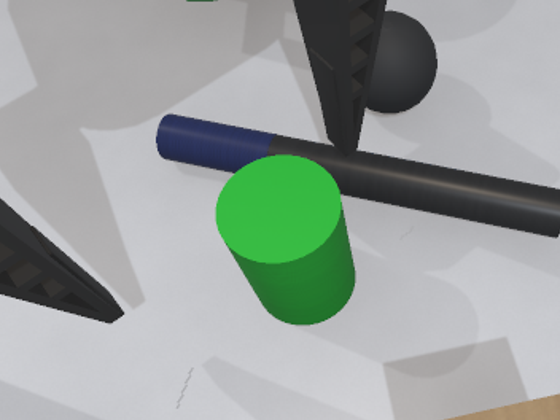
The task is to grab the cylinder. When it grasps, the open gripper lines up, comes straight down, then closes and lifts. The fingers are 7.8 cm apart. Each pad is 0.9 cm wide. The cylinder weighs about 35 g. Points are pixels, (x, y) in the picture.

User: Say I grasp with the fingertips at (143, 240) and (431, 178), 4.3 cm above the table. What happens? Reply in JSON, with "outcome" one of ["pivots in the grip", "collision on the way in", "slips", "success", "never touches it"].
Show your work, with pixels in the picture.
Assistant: Way in: clear.
The fingers overlap it by 0.3 cm from their tips.
Width at the pads: 3.2 cm
Once gripped, the pads press on it head-on.
Weight: about 35 g
Center of mass: (293, 246), 0.0 cm horizontally from the middle of where it's gripped
The pads can hold that.
Answer: {"outcome": "success"}
